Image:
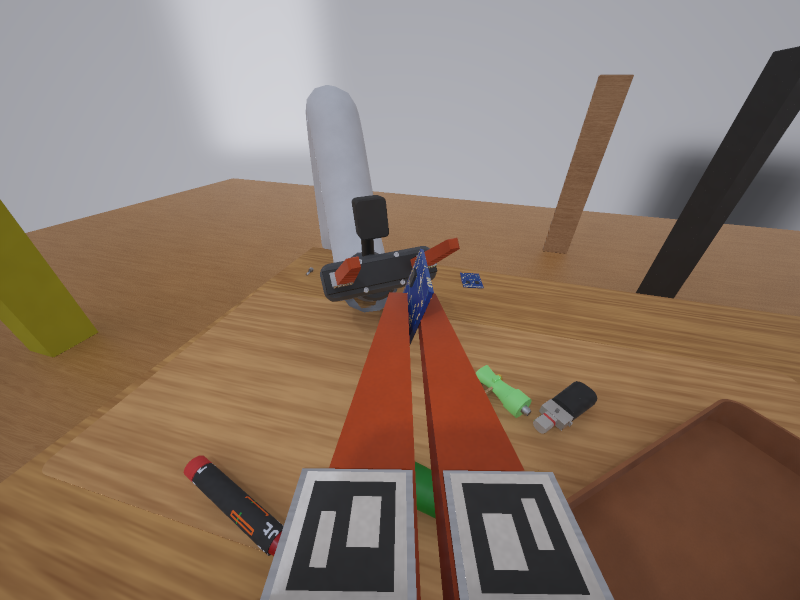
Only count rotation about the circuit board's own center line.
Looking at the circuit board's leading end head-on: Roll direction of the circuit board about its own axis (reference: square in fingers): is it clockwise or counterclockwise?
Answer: Counterclockwise
